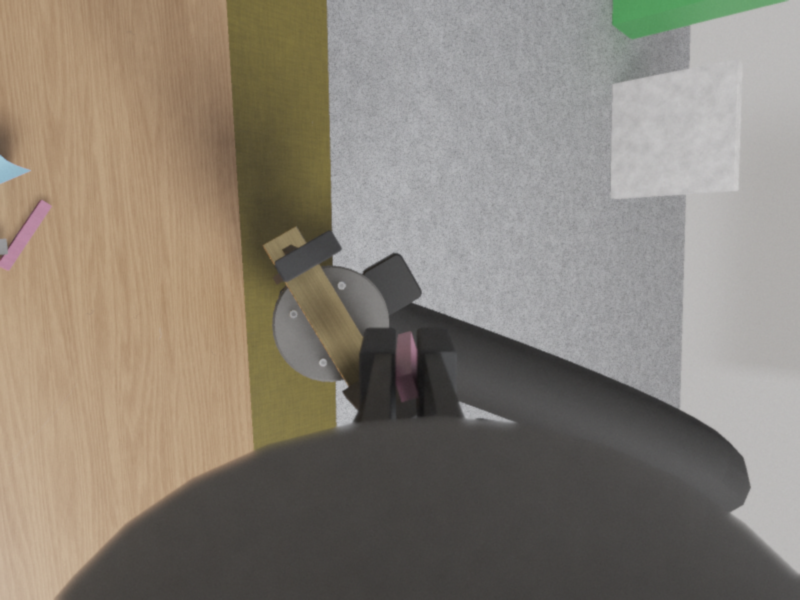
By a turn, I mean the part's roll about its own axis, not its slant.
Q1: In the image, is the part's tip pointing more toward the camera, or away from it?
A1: away
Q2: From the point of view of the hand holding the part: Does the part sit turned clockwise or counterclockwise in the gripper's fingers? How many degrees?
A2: 16° counterclockwise
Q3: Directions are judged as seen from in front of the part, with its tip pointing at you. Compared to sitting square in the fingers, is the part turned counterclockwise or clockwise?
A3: clockwise
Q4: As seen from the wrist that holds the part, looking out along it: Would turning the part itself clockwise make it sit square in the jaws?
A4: yes
